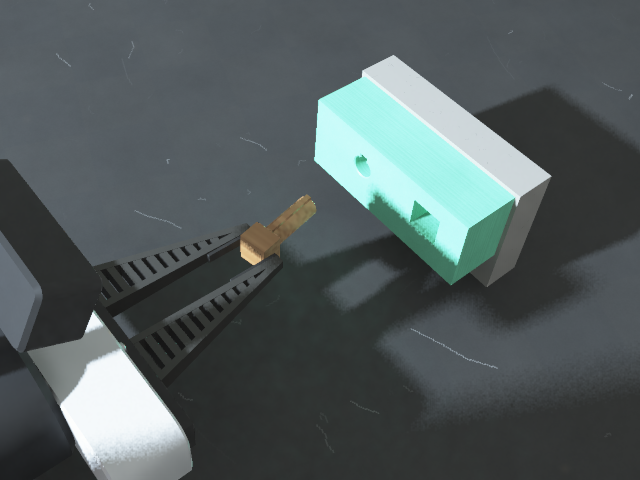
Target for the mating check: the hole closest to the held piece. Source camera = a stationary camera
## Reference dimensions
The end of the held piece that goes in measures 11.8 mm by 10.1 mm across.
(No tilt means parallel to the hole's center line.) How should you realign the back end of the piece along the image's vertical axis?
Tilt it up

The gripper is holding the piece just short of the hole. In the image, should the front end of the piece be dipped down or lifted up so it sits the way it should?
down

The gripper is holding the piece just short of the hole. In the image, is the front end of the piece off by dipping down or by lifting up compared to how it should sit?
up

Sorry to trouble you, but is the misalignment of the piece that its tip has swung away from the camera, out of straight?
Yes

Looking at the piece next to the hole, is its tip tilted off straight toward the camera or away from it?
Its tip is tilted off away from the camera.

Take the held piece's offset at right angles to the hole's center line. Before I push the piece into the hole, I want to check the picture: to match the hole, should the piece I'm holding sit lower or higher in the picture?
higher

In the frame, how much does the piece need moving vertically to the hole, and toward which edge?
2.9 mm, toward the top edge

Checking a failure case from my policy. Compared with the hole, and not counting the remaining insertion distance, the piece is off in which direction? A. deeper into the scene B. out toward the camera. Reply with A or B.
B

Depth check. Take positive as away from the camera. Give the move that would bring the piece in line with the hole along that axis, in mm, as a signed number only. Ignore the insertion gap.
+3.5
